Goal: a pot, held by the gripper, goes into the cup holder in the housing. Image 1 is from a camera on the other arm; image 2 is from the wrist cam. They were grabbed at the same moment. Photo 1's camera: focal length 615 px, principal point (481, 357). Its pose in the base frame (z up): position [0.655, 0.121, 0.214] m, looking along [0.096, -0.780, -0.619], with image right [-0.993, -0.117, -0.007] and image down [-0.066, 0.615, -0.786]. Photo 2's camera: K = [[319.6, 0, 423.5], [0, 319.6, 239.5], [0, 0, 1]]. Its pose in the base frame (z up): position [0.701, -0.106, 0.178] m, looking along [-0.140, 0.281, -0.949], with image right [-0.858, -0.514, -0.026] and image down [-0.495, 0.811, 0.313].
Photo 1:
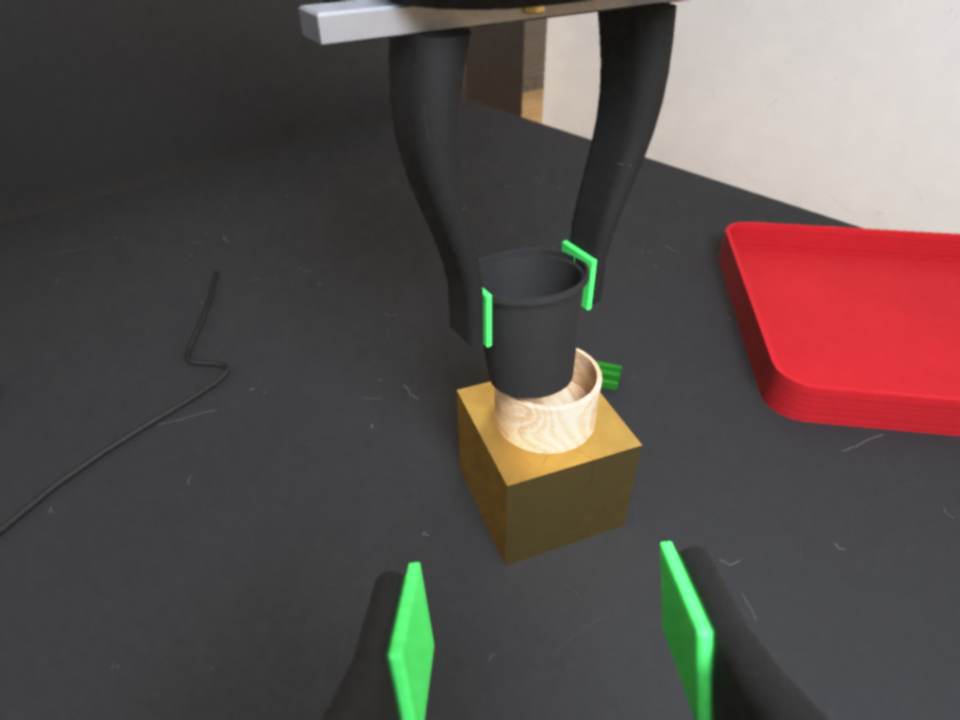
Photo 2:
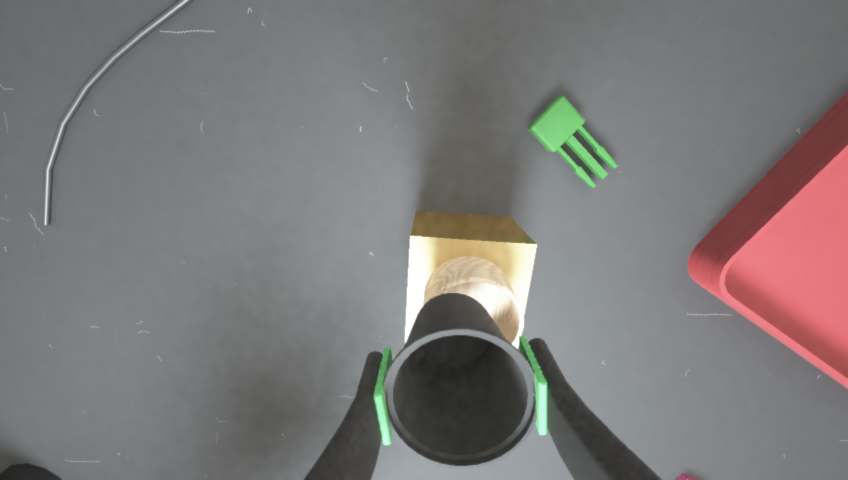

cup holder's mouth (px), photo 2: (472, 324)
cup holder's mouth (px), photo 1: (548, 372)
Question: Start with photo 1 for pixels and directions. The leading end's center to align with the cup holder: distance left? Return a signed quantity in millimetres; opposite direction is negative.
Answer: -6.1
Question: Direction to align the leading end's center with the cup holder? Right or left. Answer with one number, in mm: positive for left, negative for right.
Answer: -6.1
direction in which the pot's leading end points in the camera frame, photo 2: [0.04, -0.19, 0.98]
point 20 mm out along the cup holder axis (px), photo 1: (551, 328)
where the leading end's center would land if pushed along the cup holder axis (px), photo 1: (530, 379)
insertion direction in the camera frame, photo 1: [0.01, 0.79, 0.62]
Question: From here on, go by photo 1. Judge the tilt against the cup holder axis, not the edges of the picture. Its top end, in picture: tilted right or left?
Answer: left
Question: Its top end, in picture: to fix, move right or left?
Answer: right
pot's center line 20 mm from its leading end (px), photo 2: (455, 359)
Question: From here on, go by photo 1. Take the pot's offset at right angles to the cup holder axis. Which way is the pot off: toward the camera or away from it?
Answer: Toward the camera, 4.9 mm.
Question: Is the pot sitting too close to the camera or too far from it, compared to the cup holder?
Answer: Too close
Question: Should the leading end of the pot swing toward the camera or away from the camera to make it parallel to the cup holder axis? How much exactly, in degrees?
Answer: away, 6°
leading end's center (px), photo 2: (453, 330)
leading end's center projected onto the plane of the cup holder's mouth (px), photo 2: (452, 326)
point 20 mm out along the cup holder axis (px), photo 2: (480, 358)
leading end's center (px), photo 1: (530, 374)
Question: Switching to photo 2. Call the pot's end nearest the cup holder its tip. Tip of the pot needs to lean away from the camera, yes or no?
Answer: No
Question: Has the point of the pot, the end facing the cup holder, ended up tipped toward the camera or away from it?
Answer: Away from it
